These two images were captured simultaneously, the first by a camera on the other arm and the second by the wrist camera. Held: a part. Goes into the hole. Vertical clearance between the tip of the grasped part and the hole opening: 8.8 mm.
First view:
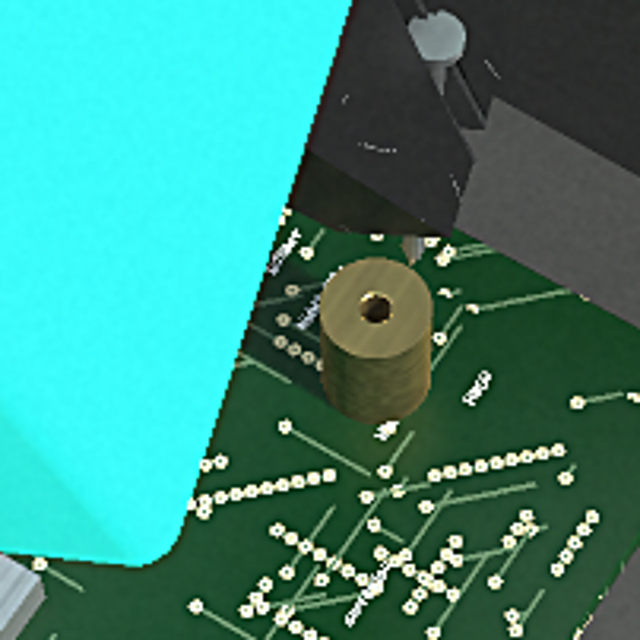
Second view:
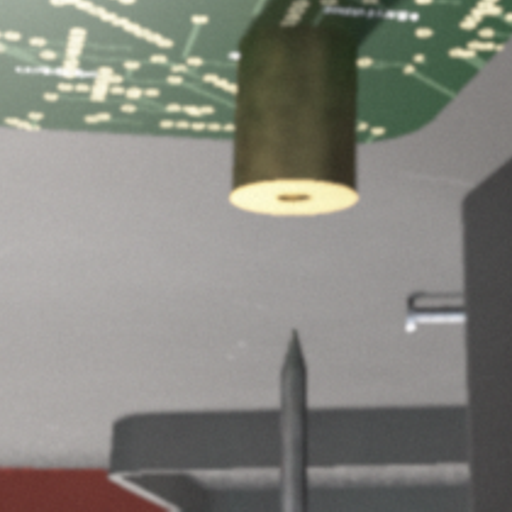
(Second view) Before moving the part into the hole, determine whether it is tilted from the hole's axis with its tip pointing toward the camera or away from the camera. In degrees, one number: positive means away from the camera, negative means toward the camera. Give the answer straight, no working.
-2

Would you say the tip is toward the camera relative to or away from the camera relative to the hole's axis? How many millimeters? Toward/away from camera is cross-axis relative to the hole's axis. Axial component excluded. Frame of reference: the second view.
Away, 3.0 mm

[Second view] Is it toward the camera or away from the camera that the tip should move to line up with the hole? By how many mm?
Toward, 3.0 mm
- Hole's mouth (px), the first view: (375, 308)
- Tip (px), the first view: (411, 263)
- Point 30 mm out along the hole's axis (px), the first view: (374, 111)
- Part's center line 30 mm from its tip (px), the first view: (433, 54)
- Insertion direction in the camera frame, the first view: [0.02, 0.36, 0.93]
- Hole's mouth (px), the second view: (294, 198)
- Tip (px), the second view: (294, 328)
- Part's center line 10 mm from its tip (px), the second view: (294, 477)
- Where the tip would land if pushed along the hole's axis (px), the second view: (297, 208)
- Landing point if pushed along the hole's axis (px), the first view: (411, 317)
